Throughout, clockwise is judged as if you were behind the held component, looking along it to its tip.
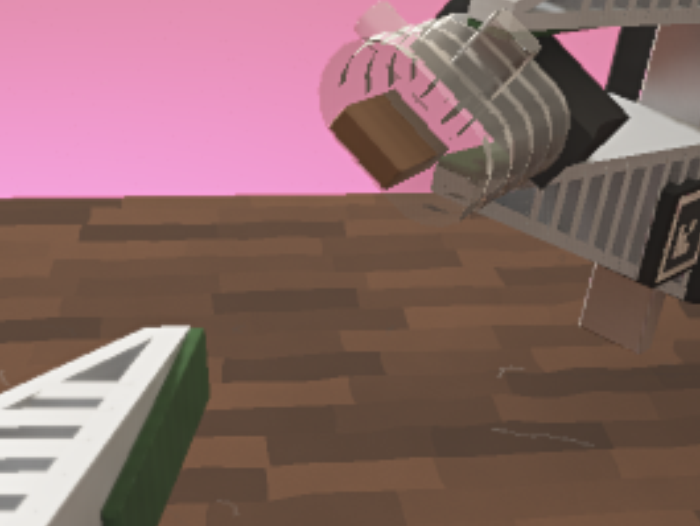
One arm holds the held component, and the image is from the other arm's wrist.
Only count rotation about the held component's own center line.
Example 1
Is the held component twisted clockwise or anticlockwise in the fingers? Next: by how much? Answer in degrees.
30° anticlockwise
